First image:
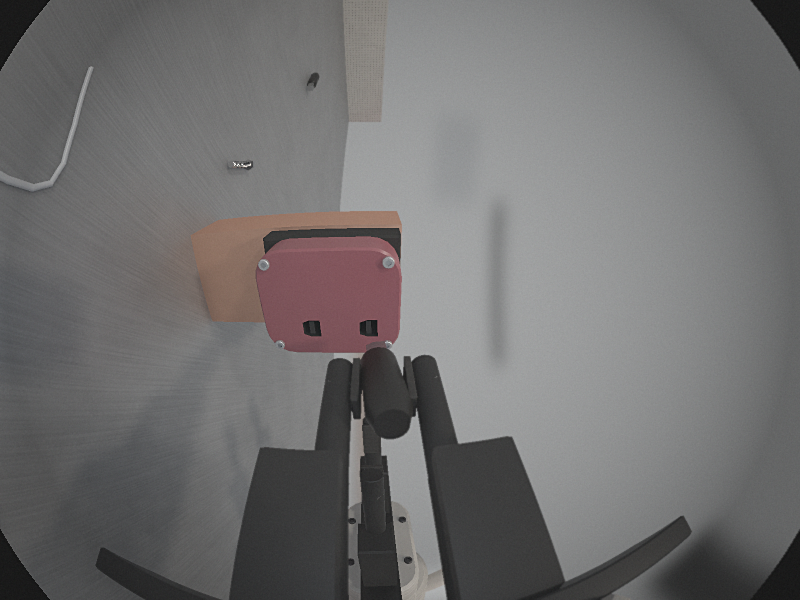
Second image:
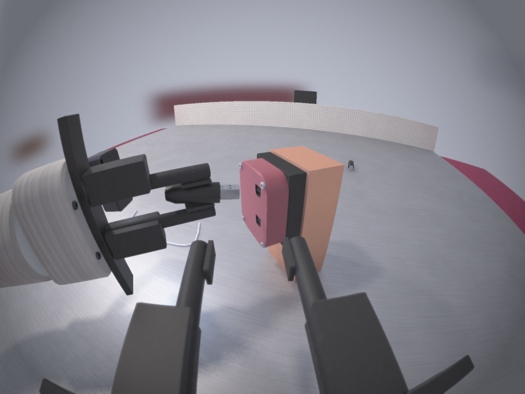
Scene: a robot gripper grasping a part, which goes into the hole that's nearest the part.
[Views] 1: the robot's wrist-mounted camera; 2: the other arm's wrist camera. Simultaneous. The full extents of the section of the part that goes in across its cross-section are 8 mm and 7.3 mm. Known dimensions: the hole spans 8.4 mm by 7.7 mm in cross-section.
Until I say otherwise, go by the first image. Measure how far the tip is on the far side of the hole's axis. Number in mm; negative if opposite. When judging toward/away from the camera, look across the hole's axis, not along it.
+1.2
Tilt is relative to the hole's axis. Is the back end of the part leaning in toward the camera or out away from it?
toward
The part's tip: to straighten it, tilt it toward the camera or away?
Toward, by 15.7°.
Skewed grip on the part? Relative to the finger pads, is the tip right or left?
Left
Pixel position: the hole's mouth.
(368, 328)
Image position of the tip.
(375, 351)
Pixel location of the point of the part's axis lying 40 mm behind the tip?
(388, 409)
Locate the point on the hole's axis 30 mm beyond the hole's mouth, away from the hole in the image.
(367, 377)
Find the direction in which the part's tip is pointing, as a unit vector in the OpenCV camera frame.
[-0.16, -0.23, 0.96]
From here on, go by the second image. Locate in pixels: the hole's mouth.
(257, 191)
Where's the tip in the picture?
(239, 192)
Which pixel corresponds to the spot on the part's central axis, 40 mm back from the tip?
(176, 193)
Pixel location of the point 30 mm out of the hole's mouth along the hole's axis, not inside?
(214, 200)
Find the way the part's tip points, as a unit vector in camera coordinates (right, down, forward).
[0.98, -0.02, 0.19]
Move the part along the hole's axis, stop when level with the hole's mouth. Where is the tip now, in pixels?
(258, 187)
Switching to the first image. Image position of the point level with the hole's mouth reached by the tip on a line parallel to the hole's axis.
(375, 330)
